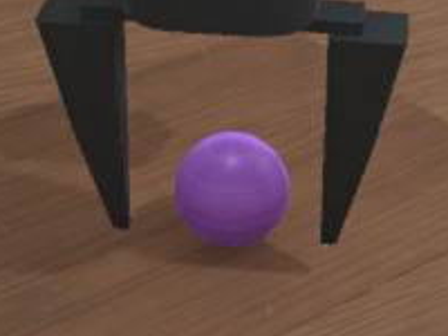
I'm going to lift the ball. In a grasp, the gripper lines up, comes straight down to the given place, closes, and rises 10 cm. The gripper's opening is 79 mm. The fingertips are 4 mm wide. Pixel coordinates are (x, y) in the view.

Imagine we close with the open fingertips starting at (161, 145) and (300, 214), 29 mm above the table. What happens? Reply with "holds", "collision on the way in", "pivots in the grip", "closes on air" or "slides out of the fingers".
holds
